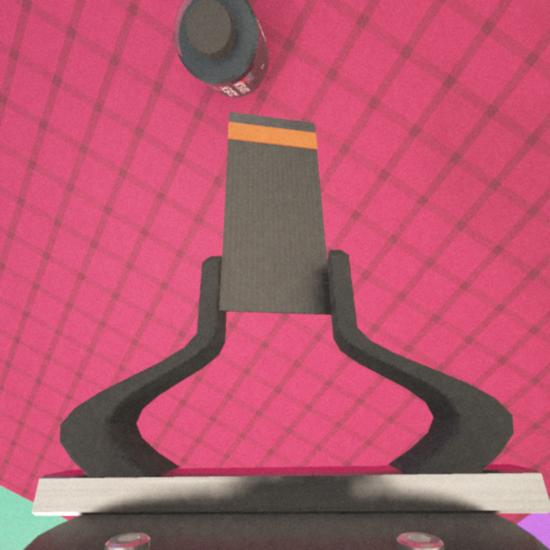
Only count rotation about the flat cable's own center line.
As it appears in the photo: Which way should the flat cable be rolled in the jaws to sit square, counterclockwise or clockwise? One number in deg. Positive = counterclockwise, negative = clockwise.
14
